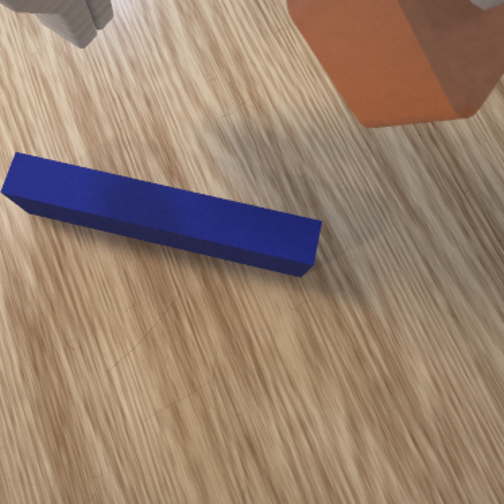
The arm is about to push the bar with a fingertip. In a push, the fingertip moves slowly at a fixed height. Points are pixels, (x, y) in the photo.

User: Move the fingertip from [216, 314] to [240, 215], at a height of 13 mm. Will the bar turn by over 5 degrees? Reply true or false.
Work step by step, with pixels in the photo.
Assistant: In the photo, it goes mostly up.
The center of mass is at [163, 216].
The push's line passes right of the center of mass.
Pushing up, right of the center of mass, turns it counterclockwise.
Answer: true
